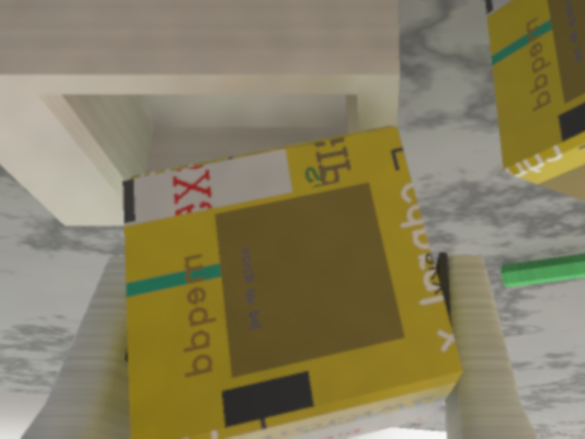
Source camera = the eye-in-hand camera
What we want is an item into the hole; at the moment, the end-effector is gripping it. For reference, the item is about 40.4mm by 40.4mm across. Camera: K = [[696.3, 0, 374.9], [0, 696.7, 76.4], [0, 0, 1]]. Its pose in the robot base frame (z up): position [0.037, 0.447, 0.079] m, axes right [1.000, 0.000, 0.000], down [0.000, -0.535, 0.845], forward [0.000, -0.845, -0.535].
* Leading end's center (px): [278, 199]
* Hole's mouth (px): [226, 162]
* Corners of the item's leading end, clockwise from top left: [131, 175], [389, 125], [385, 216], [190, 257]
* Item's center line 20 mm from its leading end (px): [296, 316]
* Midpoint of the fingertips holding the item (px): [299, 266]
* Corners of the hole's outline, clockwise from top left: [55, 100], [344, 100], [352, 209], [138, 209]
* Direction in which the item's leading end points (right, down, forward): [-0.22, -0.83, 0.51]
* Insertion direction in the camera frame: [0.00, -0.84, 0.54]

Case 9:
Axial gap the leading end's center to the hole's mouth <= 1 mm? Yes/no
No
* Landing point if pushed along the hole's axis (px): [282, 142]
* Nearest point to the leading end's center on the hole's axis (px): [219, 217]

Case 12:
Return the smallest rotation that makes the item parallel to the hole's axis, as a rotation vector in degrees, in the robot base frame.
[-1, -12, 0]

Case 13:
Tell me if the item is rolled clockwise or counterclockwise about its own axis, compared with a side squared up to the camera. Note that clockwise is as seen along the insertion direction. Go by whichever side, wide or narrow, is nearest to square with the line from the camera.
Counterclockwise

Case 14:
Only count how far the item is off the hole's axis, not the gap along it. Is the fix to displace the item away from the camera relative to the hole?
Yes

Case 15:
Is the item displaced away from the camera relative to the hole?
No

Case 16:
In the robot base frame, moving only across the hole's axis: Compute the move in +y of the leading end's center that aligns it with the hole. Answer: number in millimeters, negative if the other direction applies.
-8.5

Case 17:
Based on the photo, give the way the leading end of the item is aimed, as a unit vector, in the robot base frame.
[-0.22, 0.01, -0.98]

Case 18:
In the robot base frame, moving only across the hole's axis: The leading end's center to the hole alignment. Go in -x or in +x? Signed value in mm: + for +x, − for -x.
-11.7

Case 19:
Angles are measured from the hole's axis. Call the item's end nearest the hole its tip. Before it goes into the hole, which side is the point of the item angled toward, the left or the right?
It's angled toward the left.

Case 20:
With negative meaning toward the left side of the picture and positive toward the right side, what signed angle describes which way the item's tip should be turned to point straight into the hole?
+12°
